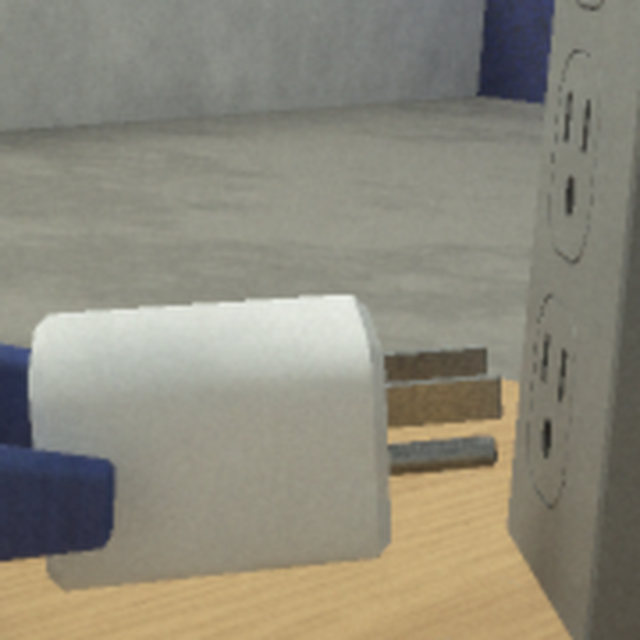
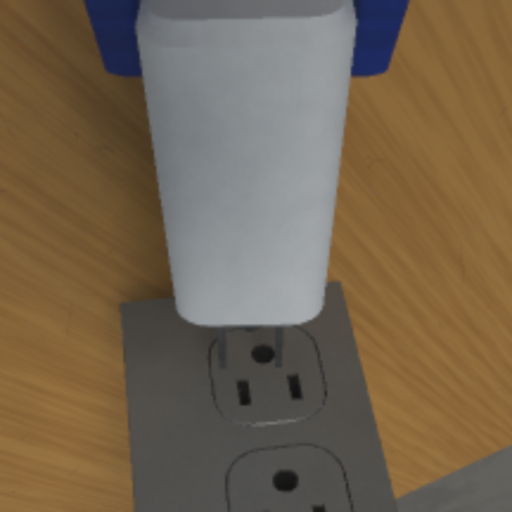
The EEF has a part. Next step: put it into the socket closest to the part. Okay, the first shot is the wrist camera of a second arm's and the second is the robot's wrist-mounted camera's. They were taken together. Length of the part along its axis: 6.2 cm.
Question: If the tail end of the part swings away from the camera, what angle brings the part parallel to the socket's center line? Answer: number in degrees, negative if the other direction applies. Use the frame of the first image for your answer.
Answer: -2

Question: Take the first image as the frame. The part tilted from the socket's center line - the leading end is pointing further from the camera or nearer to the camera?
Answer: Nearer

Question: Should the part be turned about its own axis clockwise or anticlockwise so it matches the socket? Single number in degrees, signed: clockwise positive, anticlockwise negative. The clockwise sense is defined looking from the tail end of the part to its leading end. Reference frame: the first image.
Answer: -8

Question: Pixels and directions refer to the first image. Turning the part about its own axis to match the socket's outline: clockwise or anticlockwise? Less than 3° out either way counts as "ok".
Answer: Anticlockwise

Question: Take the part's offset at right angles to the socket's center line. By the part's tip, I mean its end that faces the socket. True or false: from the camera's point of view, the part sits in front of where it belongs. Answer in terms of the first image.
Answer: True

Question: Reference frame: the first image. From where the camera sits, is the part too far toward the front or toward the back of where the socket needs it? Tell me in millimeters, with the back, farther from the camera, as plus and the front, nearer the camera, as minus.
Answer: -3.5 mm

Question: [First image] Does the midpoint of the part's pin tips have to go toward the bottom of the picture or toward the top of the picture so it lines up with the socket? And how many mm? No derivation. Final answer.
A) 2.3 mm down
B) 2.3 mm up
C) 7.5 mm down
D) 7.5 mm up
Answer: B
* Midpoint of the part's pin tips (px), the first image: [494, 413]
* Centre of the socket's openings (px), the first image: [550, 400]
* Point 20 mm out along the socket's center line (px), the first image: [416, 394]
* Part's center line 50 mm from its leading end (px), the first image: [136, 444]
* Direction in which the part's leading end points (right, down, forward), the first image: [0.96, -0.07, 0.28]
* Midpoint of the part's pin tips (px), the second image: [250, 343]
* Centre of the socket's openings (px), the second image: [266, 372]
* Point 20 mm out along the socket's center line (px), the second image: [269, 310]
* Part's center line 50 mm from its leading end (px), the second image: [247, 83]
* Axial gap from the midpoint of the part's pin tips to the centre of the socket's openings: 9.0 mm
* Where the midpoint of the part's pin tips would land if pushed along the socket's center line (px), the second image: [250, 369]
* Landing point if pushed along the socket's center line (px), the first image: [554, 415]
